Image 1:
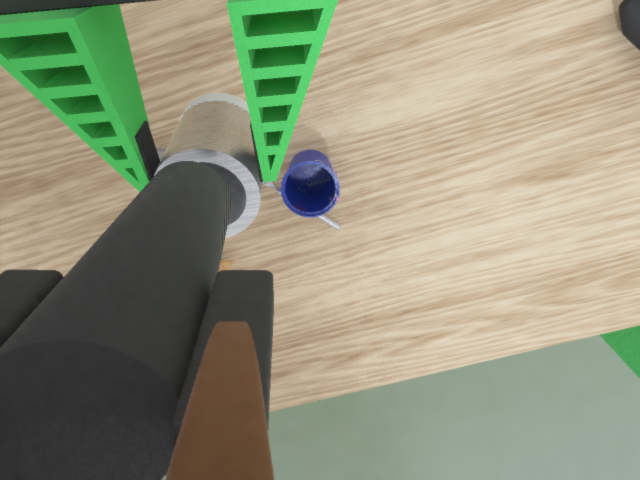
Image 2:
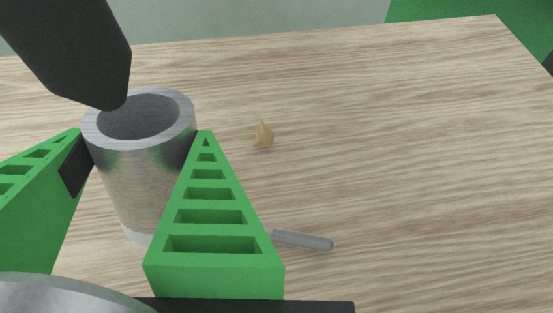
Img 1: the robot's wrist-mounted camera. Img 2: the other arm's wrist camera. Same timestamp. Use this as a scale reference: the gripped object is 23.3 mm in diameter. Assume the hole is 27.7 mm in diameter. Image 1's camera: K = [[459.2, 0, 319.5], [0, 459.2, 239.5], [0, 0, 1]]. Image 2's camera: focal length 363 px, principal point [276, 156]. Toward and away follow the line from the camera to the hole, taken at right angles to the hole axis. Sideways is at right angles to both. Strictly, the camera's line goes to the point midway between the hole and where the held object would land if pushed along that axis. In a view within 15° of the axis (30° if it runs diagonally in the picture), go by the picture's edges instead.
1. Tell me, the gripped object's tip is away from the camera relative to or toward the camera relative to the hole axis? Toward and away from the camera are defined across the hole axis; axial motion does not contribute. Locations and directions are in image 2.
toward
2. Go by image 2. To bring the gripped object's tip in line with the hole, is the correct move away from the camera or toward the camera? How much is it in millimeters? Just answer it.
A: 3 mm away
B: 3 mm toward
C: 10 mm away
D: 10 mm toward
C
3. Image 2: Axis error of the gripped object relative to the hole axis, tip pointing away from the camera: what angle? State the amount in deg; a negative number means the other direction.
12
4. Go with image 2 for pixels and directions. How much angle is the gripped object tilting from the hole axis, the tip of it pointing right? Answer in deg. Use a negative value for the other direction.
11
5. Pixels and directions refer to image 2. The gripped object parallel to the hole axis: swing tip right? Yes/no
no
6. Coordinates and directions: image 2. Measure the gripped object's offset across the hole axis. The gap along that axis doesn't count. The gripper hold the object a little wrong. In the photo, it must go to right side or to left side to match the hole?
Right side
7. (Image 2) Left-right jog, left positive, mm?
-6 mm
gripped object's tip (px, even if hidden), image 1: [196, 188]
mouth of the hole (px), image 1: [206, 197]
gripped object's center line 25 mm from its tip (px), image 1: [183, 213]
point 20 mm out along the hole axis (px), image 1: [198, 231]
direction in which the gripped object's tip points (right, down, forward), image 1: [-0.12, -0.37, 0.92]
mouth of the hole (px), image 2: [139, 114]
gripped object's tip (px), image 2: [111, 99]
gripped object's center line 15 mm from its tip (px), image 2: [85, 60]
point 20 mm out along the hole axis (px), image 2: [123, 61]
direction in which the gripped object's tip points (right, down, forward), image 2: [0.07, 0.54, 0.84]
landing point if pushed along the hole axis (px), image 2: [124, 136]
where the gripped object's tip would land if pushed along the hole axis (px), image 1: [202, 166]
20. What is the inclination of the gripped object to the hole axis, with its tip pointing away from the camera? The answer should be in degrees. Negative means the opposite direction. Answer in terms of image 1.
16
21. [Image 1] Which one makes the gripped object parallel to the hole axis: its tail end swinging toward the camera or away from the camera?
away
